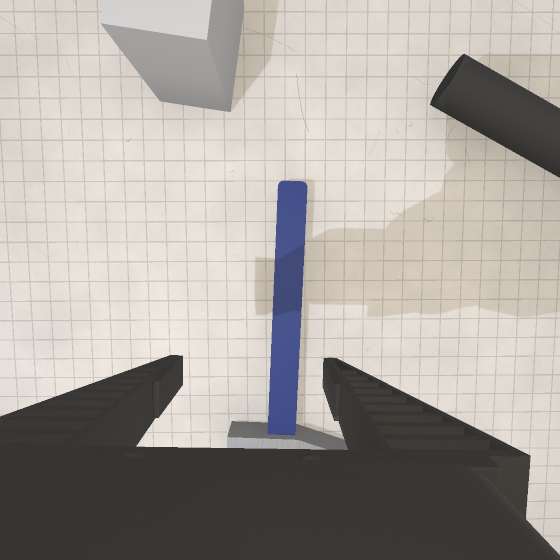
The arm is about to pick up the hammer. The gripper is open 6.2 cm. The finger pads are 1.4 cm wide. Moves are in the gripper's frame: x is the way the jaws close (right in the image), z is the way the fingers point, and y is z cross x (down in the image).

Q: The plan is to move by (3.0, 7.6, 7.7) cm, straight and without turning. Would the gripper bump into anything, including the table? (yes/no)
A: yes

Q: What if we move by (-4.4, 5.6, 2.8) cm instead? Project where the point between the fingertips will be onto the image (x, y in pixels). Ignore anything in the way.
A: (174, 453)

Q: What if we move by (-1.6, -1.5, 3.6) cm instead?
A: (228, 321)

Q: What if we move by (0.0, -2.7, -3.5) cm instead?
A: (246, 328)

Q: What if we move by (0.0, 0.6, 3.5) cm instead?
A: (257, 358)
